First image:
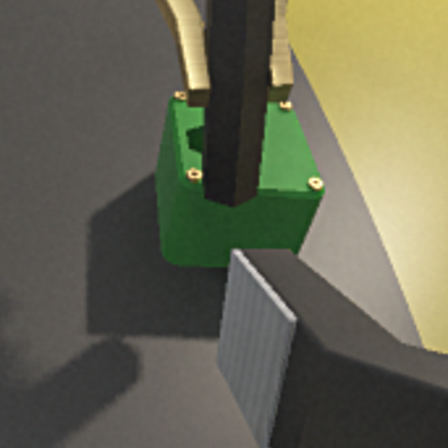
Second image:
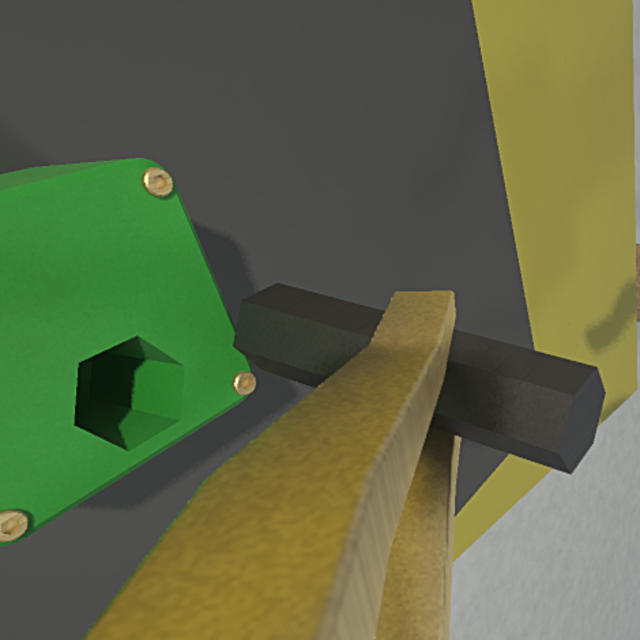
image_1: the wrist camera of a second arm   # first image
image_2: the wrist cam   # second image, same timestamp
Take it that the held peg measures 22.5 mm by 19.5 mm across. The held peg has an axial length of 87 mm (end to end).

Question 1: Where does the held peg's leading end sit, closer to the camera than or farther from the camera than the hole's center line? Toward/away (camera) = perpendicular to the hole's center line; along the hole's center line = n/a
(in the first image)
closer
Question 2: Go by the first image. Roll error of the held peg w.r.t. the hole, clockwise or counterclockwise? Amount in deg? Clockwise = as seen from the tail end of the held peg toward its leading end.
0.0°
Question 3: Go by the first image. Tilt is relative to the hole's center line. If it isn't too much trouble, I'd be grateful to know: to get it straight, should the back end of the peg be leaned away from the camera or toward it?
Away
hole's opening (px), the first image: (213, 141)
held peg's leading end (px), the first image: (229, 187)
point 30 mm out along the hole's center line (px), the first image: (227, 80)
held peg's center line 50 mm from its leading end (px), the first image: (236, 70)
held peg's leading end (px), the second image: (269, 326)
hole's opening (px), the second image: (133, 393)
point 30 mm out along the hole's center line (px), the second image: (220, 412)
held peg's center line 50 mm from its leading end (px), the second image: (431, 375)
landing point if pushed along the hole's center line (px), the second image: (256, 325)
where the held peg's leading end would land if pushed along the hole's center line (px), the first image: (226, 196)
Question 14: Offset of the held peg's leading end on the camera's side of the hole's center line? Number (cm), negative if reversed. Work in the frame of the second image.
-2.71
